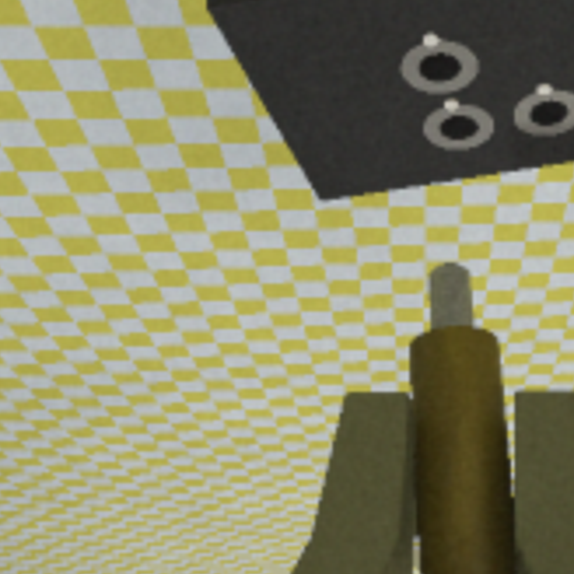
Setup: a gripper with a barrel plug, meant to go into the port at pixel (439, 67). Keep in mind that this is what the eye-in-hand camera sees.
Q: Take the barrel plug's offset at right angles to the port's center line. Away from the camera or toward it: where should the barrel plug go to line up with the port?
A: Toward it

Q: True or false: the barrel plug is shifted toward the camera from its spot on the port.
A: False
